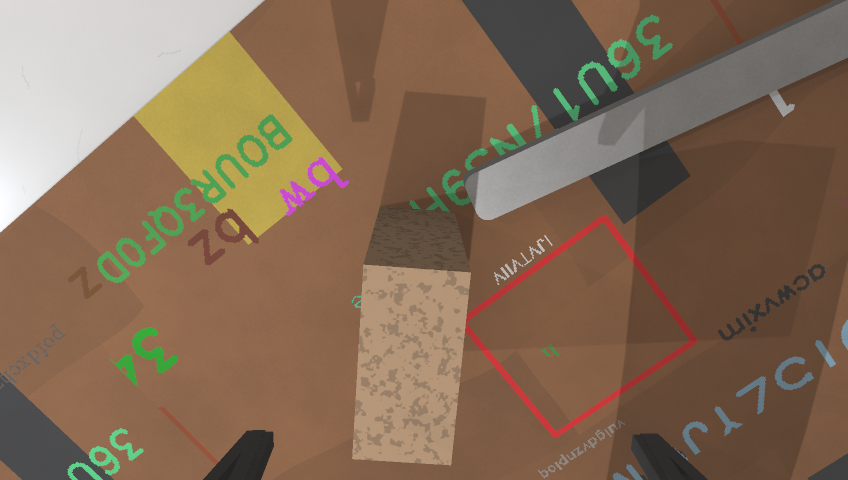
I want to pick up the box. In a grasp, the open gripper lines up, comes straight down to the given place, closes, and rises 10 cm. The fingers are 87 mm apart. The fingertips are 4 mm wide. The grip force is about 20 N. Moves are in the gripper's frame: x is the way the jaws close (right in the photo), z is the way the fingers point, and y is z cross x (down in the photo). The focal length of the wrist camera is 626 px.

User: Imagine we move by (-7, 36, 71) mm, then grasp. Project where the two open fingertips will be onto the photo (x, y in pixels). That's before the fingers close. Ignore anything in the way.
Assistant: (301, 416) and (538, 418)

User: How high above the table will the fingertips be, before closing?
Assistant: 54 mm

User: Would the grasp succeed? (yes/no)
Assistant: no
